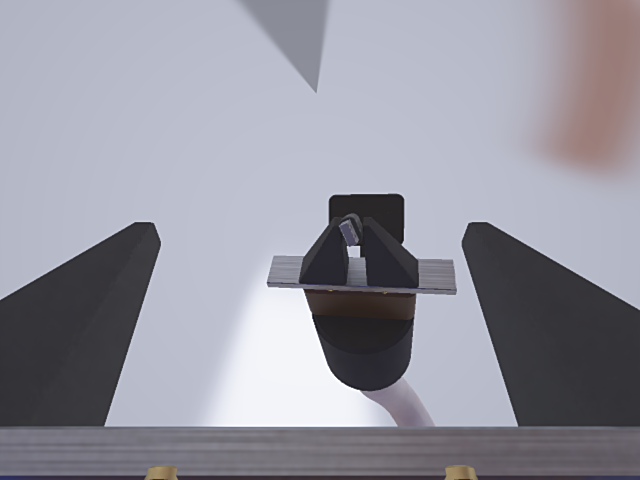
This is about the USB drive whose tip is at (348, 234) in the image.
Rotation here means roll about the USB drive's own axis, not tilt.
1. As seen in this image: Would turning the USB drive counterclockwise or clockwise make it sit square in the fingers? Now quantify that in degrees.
24° clockwise
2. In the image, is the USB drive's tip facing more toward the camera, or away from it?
Toward
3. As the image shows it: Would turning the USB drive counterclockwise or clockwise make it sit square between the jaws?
Clockwise
